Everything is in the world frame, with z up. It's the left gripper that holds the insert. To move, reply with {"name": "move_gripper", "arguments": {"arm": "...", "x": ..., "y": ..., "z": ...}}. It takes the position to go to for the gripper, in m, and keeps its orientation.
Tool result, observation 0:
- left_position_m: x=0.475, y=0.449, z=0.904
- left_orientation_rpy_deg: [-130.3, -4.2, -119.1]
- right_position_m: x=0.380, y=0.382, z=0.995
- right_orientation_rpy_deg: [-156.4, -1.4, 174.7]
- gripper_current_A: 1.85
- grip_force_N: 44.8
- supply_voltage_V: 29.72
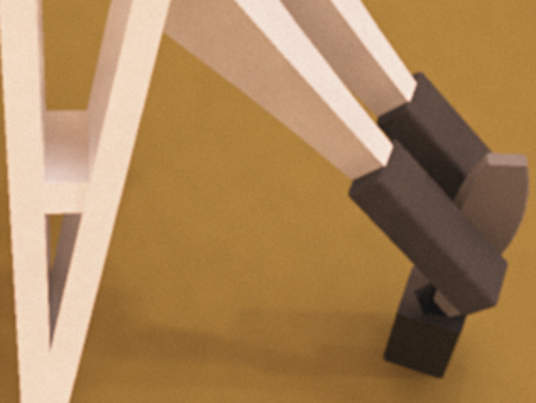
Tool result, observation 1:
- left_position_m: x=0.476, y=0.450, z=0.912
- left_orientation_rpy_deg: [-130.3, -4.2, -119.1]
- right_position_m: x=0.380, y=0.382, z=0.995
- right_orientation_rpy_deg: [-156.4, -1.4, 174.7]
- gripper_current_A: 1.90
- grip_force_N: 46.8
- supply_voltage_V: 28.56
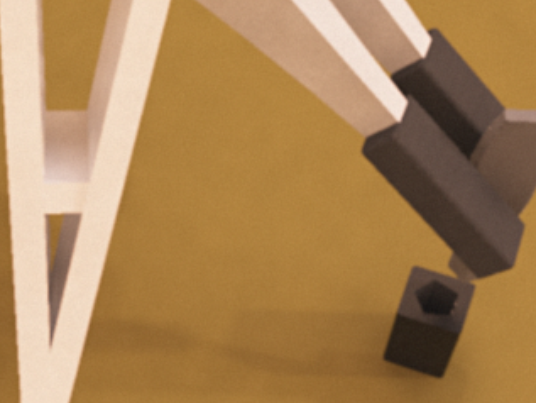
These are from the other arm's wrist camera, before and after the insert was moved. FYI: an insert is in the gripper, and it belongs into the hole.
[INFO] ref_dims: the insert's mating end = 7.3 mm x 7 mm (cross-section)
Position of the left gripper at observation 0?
x=0.475, y=0.449, z=0.904
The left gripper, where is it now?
x=0.476, y=0.450, z=0.912
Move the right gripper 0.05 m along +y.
{"name": "move_gripper", "arguments": {"arm": "right", "x": 0.380, "y": 0.432, "z": 0.995}}
